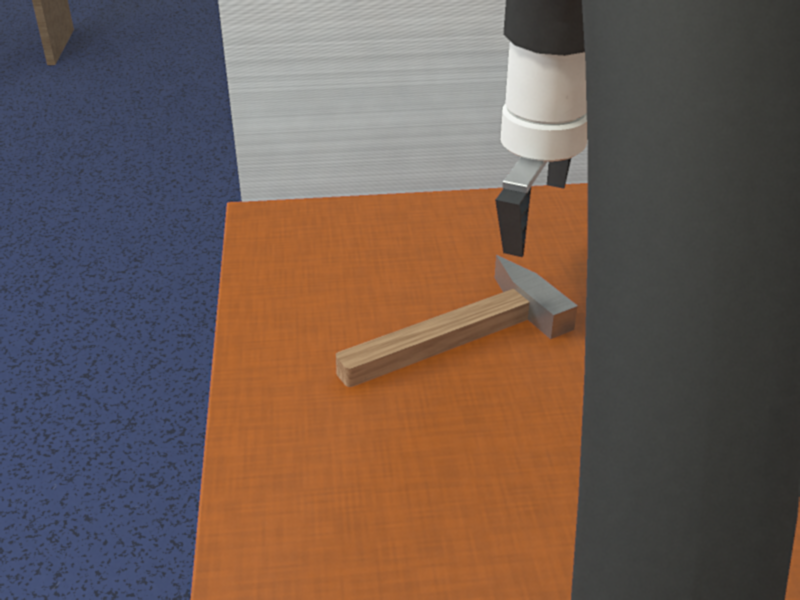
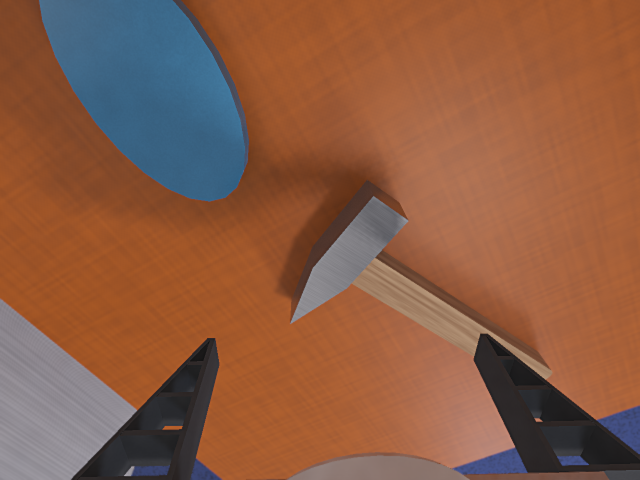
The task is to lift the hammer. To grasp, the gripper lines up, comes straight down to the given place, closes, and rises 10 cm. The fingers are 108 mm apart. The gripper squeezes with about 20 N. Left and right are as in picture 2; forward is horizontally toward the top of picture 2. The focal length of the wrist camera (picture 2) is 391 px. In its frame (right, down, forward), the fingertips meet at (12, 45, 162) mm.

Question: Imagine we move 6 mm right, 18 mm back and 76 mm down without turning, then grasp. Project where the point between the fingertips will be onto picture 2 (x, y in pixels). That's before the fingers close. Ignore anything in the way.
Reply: (345, 280)

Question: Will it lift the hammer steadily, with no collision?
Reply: No.
